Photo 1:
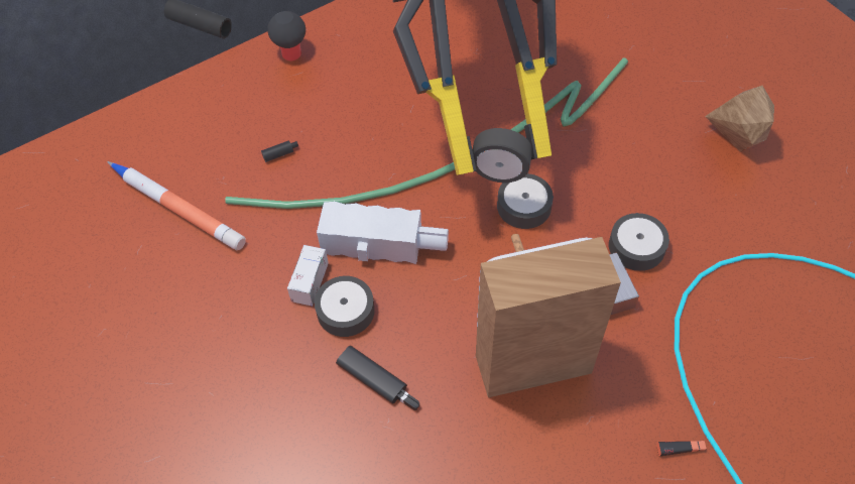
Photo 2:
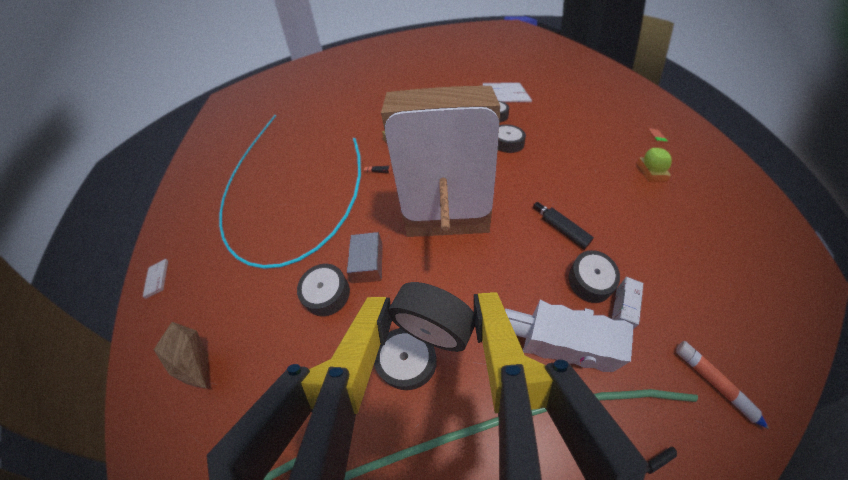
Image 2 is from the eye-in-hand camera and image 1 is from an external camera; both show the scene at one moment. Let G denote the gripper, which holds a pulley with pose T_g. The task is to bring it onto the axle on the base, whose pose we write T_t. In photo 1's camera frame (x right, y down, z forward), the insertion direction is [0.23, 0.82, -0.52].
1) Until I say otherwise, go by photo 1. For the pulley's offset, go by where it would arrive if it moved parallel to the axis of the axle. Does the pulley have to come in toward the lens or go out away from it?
out

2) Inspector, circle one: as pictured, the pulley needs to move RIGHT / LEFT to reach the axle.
Left

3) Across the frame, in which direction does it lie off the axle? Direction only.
right

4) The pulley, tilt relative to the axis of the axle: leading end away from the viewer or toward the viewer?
Toward

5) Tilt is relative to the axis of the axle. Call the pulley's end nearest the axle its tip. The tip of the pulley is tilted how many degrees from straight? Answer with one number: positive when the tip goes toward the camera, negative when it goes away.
+7°

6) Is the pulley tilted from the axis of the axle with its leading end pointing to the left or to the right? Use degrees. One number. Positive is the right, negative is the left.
-24

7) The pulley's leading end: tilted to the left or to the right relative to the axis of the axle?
Left

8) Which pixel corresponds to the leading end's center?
(499, 164)

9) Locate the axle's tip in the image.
(514, 235)

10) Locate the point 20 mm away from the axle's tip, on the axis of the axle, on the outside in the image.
(505, 210)

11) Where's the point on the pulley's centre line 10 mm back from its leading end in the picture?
(501, 153)

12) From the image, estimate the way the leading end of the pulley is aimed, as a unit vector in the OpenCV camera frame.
[-0.21, 0.83, -0.53]

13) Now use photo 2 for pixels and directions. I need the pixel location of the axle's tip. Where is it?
(445, 228)

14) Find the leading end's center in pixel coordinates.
(438, 305)

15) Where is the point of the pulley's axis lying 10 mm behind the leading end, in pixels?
(429, 323)

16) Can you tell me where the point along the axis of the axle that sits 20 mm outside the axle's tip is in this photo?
(446, 257)

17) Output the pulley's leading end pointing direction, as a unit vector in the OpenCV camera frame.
[0.43, -0.74, 0.52]

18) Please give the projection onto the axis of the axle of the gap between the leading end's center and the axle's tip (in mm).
51.6

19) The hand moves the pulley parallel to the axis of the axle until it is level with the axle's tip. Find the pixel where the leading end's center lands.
(436, 222)

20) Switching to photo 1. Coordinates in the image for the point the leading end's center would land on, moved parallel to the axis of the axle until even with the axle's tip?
(522, 228)
